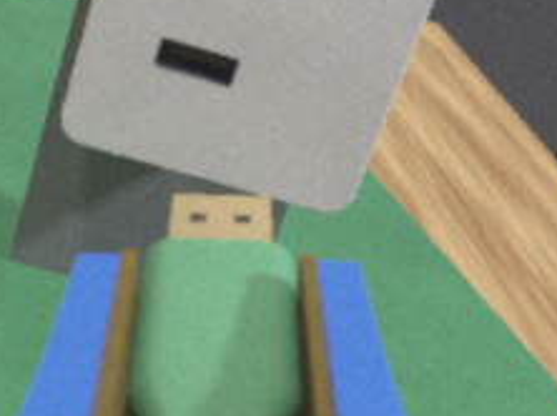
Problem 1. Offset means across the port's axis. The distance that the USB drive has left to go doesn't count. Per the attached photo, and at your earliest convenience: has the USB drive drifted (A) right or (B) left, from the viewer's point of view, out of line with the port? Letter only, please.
A
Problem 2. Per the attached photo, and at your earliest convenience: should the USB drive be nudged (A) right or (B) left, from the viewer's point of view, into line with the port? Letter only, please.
B
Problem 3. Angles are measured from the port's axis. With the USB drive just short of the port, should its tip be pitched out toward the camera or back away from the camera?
Back away from the camera
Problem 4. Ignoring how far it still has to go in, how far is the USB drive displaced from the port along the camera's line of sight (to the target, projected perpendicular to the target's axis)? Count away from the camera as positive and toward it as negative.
+3 mm
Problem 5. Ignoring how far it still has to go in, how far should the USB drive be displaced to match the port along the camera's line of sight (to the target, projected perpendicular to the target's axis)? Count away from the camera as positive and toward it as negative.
-3 mm
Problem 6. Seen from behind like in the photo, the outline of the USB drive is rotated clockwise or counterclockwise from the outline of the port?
counterclockwise
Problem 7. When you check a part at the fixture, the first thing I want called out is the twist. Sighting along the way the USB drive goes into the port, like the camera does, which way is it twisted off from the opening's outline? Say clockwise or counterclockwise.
counterclockwise
